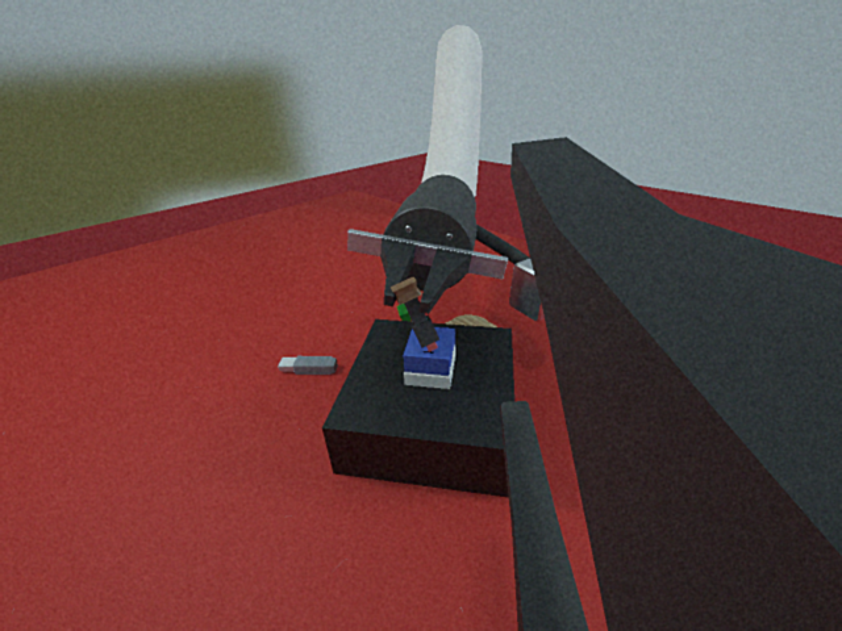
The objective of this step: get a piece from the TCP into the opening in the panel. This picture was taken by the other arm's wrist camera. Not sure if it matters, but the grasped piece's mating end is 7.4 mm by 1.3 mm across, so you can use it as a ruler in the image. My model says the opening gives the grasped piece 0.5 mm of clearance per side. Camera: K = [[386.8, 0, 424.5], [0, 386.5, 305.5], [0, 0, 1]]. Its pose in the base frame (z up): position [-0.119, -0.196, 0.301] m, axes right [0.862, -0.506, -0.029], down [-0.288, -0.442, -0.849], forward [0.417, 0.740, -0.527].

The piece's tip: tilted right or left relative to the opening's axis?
right
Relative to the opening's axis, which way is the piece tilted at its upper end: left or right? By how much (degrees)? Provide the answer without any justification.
20° left
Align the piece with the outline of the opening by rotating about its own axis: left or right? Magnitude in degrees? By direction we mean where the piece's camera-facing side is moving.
Can't tell exactly from this view: somewhere between 57° left and 9° left. A closer look or another angle would help.
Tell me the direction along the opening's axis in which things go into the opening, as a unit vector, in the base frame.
[0.00, 0.00, -1.00]
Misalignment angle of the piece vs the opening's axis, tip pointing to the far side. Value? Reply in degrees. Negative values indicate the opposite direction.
-5
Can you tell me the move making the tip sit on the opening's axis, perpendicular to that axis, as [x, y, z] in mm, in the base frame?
[-2.7, 2.1, 0.0]
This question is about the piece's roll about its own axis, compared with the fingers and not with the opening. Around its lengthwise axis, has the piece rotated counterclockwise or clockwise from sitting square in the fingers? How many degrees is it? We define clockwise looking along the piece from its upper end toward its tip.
Can't tell exactly from this view: somewhere between 10° clockwise and 38° counterclockwise. I'd look again from closer, or from another side.
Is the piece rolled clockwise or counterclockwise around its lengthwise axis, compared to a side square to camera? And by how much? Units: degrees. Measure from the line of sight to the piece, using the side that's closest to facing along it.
Can't tell exactly from this view: somewhere between 30° clockwise and 18° counterclockwise. I'd look again from closer, or from another side.
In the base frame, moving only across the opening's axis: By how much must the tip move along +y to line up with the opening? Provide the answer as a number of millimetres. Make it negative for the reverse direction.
2.1
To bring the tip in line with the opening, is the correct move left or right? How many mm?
3.4 mm left
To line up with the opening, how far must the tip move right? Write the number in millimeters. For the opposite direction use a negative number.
-3.4
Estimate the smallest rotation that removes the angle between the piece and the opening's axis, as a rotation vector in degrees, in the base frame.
[14, 15, 0]
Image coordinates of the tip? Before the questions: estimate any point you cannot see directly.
[433, 349]
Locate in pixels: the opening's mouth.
[428, 352]
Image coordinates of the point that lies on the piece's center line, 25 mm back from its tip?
[420, 321]
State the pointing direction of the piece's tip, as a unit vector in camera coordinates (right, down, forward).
[0.37, 0.83, 0.42]
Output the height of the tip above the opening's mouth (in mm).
2.7
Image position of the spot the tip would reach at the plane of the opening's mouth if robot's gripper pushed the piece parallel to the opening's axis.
[433, 352]
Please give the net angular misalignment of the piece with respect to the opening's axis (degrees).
20
